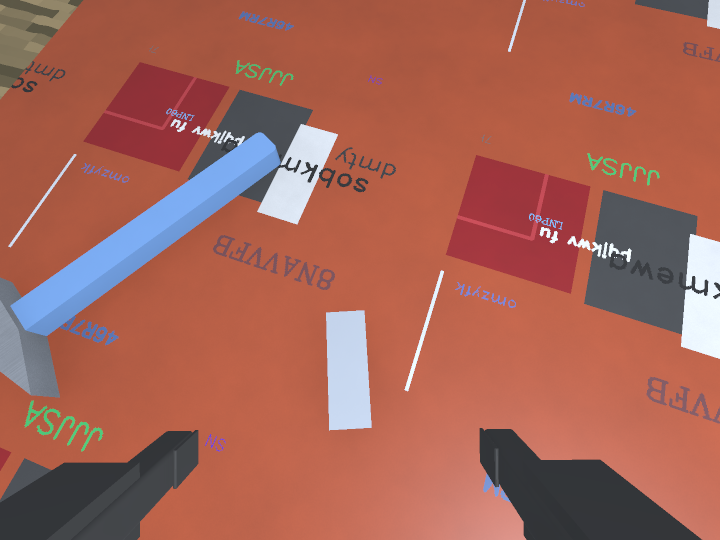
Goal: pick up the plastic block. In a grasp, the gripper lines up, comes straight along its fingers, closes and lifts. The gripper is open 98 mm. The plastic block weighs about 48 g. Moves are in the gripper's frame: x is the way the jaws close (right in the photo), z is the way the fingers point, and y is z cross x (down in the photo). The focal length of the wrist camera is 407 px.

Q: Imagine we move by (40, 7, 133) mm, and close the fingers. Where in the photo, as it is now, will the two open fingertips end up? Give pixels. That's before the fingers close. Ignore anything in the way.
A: (338, 373) and (484, 372)

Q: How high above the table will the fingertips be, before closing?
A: 10 mm

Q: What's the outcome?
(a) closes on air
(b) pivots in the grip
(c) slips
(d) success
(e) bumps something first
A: e

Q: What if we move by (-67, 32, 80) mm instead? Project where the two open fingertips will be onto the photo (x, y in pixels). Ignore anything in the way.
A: (137, 444) and (316, 443)

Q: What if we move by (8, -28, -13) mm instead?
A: (205, 375) and (515, 372)

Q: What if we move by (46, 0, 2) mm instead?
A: (331, 444) and (610, 442)

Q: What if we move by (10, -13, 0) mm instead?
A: (227, 409) and (507, 407)
